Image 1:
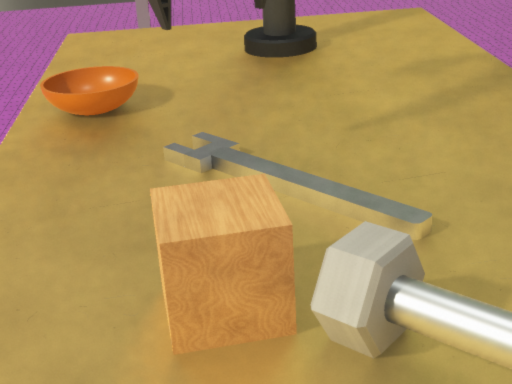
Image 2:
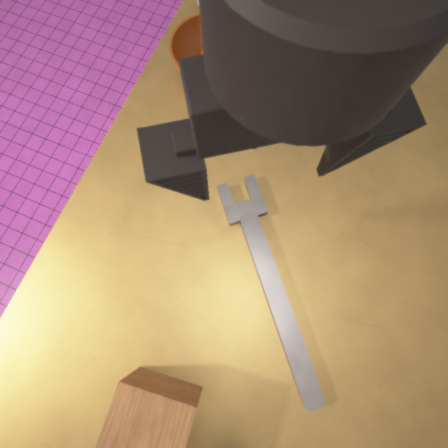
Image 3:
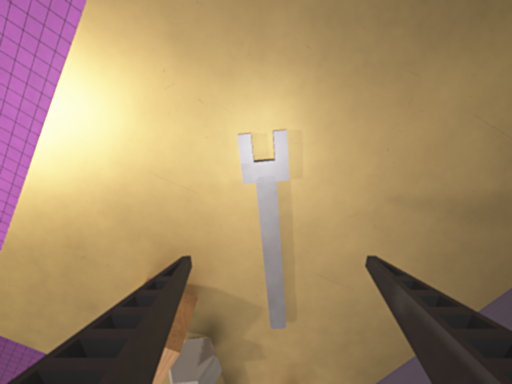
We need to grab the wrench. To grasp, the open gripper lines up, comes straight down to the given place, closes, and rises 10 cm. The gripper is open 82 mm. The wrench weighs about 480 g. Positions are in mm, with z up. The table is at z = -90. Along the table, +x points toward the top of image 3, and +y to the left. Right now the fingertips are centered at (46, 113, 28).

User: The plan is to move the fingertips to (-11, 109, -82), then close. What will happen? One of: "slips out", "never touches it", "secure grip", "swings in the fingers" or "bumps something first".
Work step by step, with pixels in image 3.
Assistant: Open fingertips: (231, 238) and (309, 238)
Their height above the table: 8 mm
Way in: clear.
The fingers overlap it by 4 mm from their tips.
Width at the pads: 19 mm
Once gripped, the pads press on it about 5° from head-on.
Weight: about 480 g
Center of mass: (270, 236), 2 mm horizontally from the middle of where it's gripped
The pads can hold that.
Answer: secure grip

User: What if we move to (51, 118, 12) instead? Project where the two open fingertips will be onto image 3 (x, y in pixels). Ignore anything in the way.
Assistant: (190, 235) and (344, 235)

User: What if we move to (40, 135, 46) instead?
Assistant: (126, 302) and (330, 302)

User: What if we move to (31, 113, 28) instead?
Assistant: (194, 287) and (360, 287)
